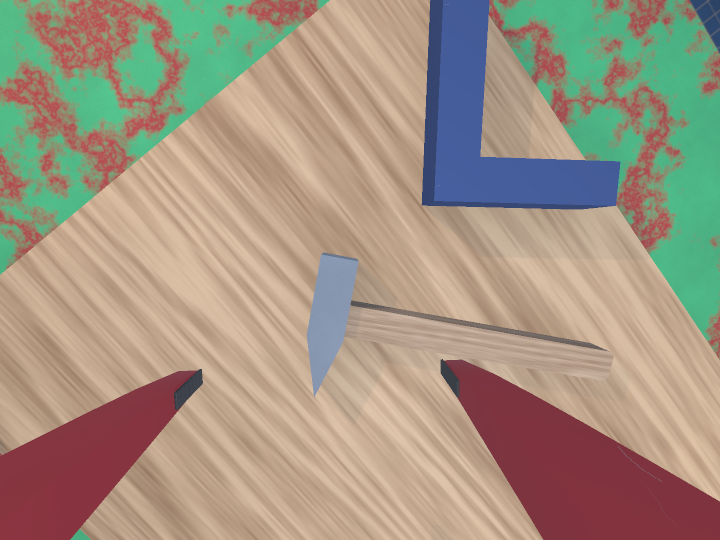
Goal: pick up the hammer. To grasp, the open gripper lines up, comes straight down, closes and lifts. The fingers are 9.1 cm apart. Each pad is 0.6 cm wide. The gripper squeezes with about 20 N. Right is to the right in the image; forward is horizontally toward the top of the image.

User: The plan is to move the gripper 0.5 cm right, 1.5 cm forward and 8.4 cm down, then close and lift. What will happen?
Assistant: It's held firmly, and lifts cleanly.
